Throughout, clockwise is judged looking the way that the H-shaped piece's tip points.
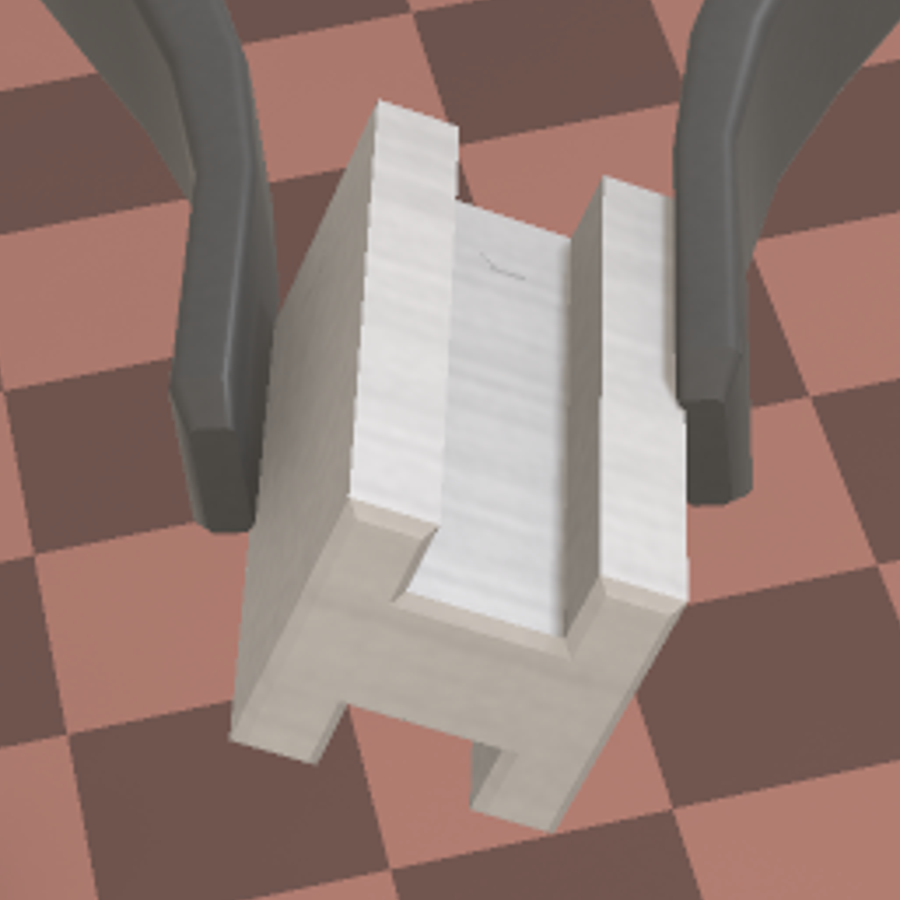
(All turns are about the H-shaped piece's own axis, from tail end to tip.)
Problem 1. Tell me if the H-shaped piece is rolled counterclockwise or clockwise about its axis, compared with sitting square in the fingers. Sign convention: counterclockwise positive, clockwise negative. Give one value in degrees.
27

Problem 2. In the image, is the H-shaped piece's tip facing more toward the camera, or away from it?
Toward

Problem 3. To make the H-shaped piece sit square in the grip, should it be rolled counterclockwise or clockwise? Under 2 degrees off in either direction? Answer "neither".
Clockwise
